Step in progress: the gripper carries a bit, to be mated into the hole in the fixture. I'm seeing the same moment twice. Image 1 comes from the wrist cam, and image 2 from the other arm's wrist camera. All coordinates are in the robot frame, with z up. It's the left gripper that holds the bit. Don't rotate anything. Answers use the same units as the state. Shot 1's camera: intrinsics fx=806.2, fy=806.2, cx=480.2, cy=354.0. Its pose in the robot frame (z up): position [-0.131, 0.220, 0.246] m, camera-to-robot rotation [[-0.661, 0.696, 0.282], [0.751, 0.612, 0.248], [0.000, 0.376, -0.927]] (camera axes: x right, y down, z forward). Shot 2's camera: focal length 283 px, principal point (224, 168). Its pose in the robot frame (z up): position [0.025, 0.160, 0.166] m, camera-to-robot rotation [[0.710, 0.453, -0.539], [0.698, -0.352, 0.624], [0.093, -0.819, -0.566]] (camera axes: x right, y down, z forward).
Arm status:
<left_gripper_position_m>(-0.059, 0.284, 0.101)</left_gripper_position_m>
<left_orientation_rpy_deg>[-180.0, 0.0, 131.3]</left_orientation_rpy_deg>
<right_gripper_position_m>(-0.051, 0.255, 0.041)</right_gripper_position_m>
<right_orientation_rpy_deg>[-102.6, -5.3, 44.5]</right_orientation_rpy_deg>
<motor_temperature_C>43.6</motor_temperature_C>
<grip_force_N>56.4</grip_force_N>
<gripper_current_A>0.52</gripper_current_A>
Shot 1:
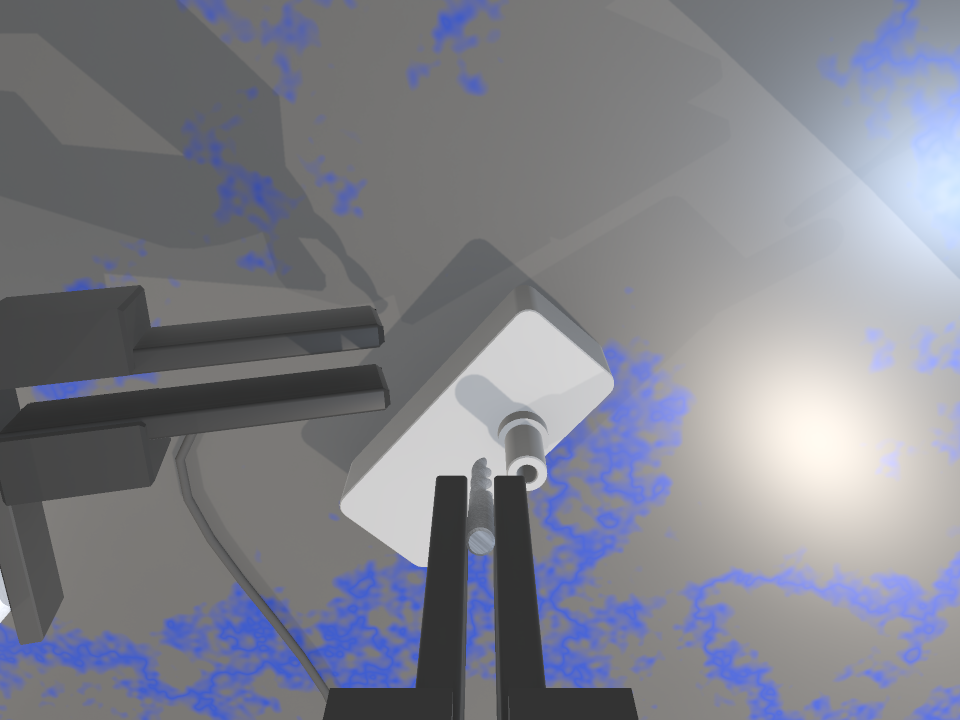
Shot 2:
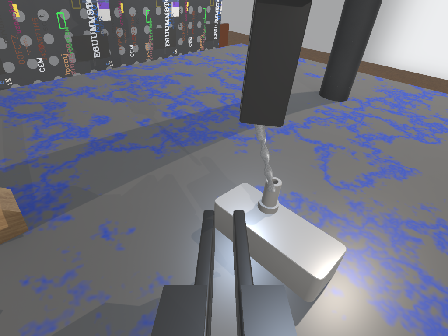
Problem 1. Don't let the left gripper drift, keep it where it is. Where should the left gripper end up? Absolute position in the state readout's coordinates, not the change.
(-0.059, 0.284, 0.101)
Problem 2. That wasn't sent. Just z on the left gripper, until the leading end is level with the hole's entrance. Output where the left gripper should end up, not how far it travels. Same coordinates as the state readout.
(-0.059, 0.284, 0.100)
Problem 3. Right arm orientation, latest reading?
[-102.6, -5.3, 44.5]
